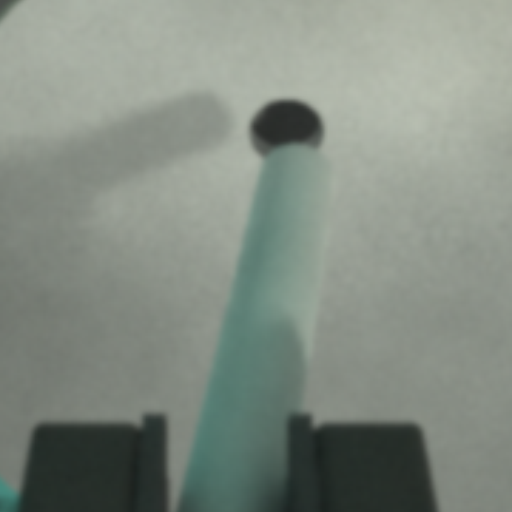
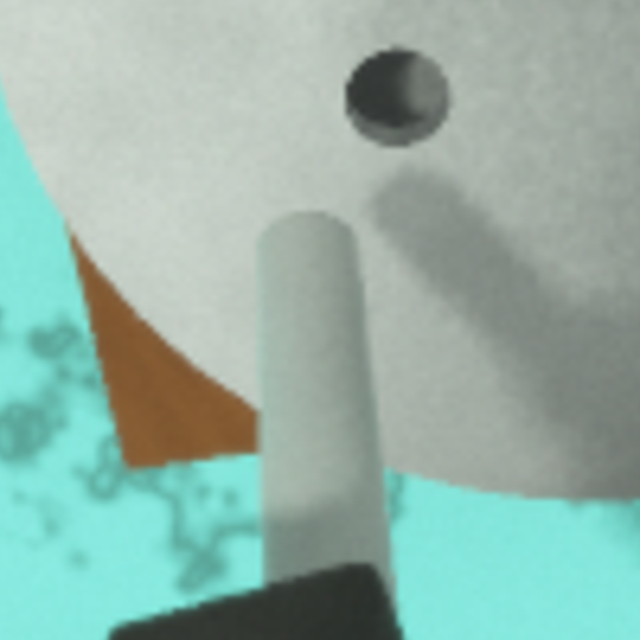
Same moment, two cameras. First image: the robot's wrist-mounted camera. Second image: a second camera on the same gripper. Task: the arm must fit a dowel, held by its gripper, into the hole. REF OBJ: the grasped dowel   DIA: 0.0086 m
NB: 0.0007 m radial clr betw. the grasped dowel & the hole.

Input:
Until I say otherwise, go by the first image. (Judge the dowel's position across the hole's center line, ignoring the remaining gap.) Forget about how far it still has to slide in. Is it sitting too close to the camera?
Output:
Yes
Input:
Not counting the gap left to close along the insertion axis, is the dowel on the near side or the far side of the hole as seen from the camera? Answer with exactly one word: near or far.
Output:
near
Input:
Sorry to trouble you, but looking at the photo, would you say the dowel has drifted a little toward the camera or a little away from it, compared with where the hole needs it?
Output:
toward
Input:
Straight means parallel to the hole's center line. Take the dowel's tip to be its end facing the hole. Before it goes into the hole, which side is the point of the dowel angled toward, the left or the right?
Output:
It's angled toward the right.
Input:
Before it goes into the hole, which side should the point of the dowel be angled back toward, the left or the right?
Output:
It should be angled back toward the left.
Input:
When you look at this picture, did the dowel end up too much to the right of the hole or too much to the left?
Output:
right
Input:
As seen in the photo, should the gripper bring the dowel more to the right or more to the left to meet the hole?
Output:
It should bring it more to the left.
